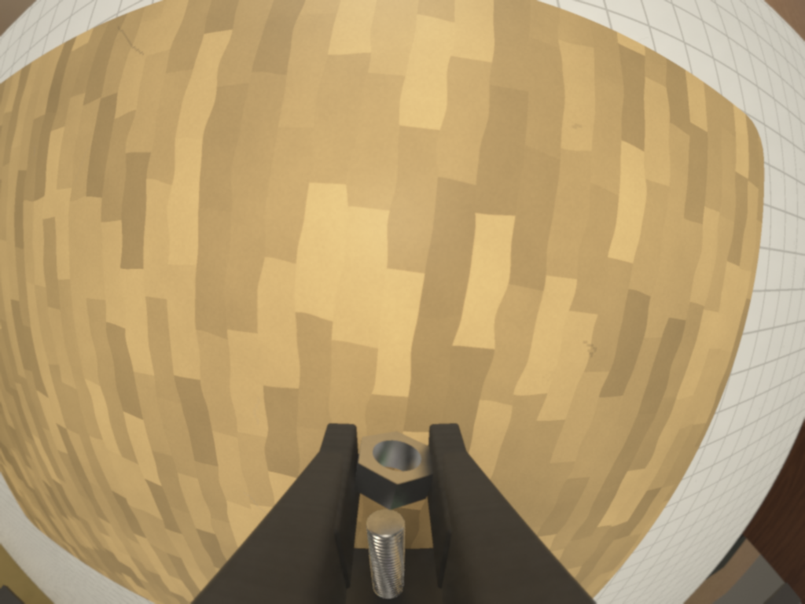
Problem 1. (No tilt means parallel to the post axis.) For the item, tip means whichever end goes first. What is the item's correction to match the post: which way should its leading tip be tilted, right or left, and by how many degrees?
Right, 11 degrees
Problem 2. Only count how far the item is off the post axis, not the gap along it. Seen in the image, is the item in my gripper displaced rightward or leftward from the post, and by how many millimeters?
Rightward, 1.3 mm
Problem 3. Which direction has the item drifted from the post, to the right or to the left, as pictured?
It has drifted to the right.
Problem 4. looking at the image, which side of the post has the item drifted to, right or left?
right
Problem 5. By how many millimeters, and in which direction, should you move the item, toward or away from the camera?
0.9 mm toward the camera
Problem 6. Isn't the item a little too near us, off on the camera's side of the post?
No
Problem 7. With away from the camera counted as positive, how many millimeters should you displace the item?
-0.9 mm
